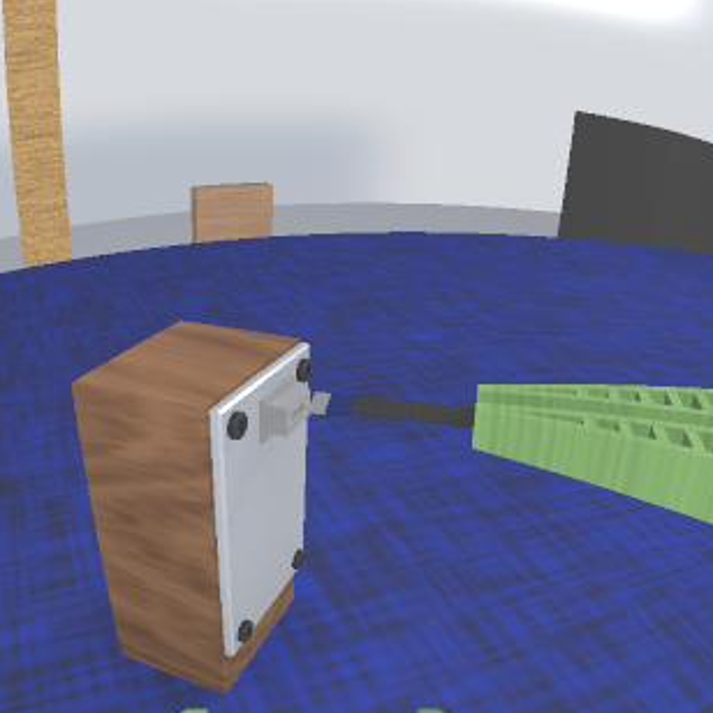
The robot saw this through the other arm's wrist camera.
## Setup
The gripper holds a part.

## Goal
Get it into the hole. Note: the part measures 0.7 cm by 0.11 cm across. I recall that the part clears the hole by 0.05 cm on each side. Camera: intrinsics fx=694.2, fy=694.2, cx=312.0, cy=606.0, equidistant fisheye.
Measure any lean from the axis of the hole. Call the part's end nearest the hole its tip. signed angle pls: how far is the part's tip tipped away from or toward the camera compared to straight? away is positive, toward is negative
-7°
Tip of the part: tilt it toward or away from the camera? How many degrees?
Away, 7°
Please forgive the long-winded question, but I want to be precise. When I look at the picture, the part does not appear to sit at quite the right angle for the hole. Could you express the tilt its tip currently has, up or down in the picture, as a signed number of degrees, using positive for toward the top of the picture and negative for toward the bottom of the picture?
-8°
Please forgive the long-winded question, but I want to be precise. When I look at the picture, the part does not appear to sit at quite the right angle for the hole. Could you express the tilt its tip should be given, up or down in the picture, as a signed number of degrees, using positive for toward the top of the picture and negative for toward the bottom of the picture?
+8°
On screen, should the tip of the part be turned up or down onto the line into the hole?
up
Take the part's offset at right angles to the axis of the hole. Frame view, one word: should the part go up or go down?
down
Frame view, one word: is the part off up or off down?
up
